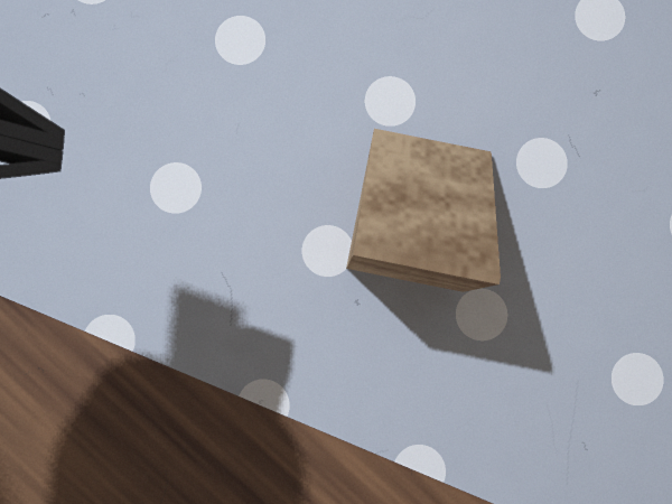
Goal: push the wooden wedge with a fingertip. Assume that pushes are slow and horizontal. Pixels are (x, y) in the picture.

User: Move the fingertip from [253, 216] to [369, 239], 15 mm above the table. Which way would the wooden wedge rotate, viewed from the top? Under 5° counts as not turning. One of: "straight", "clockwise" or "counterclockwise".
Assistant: counterclockwise
